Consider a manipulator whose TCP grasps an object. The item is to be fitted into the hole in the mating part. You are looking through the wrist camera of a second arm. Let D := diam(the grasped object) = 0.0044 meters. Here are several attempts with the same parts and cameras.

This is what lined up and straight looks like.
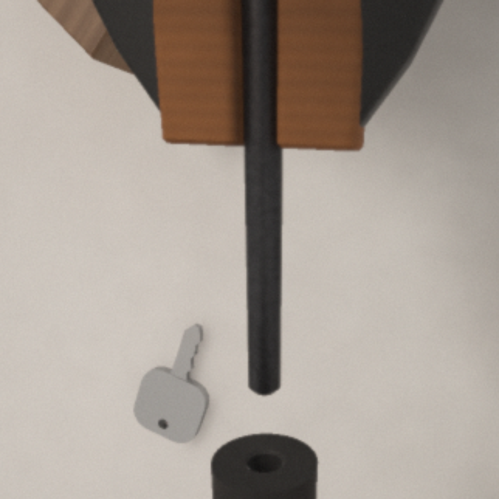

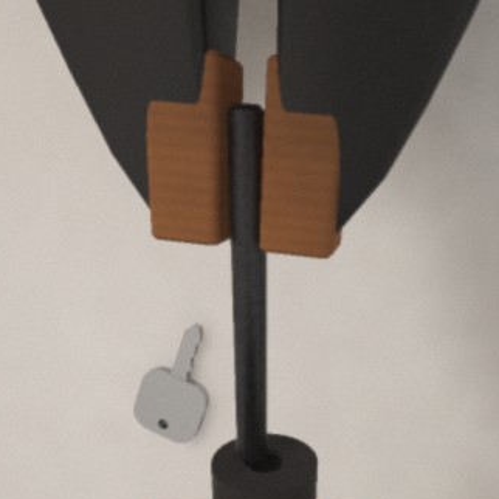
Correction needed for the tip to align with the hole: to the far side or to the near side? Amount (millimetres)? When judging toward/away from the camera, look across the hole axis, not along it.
Near side, 0.7 mm

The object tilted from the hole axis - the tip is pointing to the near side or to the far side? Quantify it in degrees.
0.0°

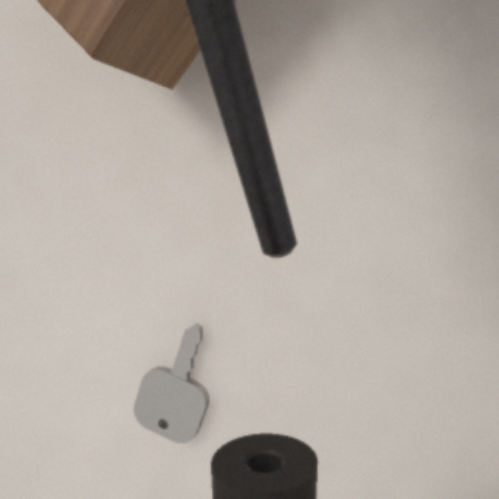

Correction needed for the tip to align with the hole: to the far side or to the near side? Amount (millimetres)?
Far side, 0.4 mm

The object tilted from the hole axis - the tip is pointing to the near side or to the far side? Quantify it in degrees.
Far side, 11.0°

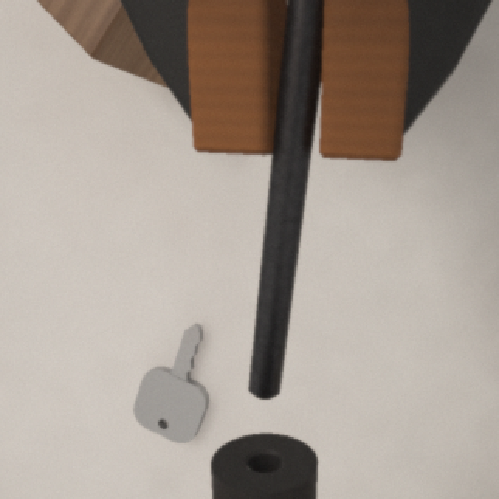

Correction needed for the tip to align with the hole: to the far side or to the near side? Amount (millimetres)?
0.0 mm

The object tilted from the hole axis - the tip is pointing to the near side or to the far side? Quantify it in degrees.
Far side, 1.9°

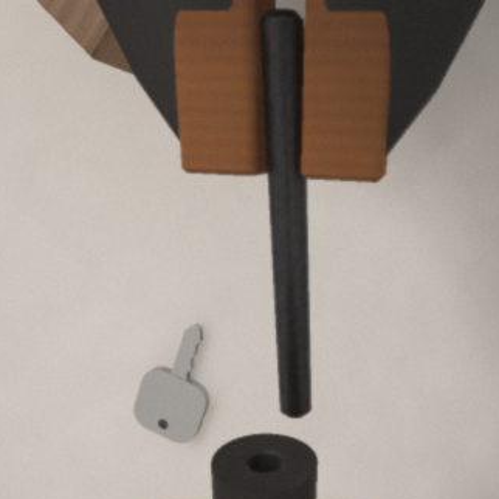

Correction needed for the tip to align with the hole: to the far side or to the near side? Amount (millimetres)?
Far side, 1.0 mm

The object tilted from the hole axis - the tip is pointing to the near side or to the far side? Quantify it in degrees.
Far side, 2.4°

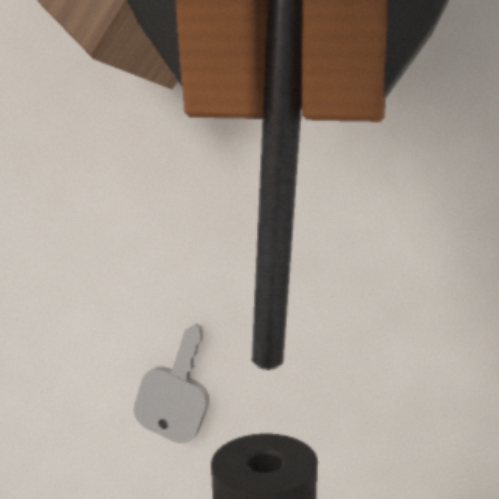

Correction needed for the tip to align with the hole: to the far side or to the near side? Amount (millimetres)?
Near side, 1.4 mm

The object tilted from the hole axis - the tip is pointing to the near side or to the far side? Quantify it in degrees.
Near side, 1.3°

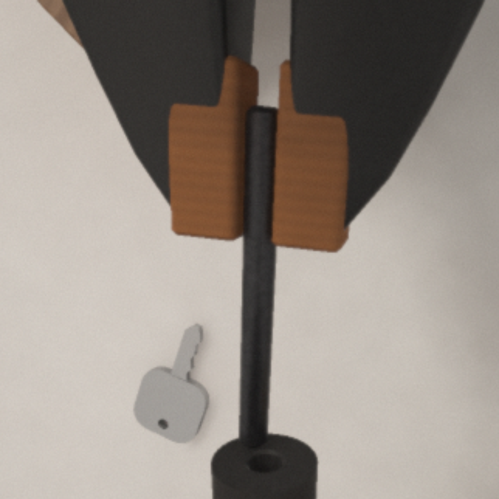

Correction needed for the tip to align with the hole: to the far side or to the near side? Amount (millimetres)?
Near side, 4.6 mm

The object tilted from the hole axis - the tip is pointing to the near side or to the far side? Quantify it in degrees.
Far side, 0.5°

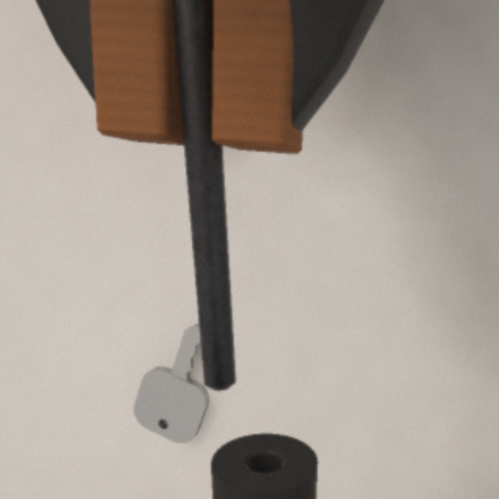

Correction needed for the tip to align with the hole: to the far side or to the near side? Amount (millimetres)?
Near side, 1.8 mm

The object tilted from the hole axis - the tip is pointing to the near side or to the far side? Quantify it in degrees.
Near side, 1.7°
